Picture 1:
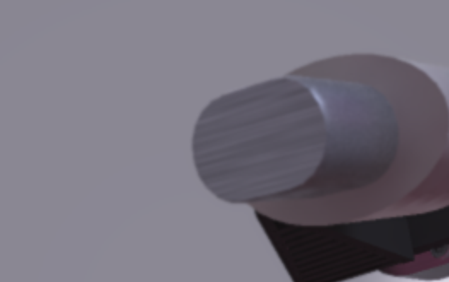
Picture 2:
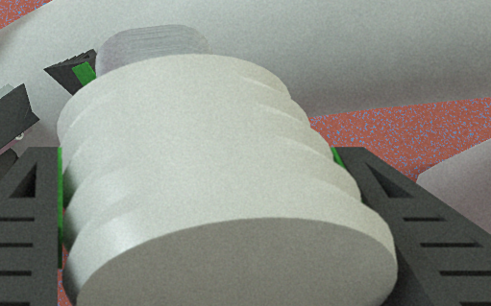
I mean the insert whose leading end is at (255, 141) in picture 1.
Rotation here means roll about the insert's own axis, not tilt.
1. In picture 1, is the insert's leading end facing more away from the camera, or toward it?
toward
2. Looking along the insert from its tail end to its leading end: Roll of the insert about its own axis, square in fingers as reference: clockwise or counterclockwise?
counterclockwise
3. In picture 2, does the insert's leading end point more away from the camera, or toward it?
away
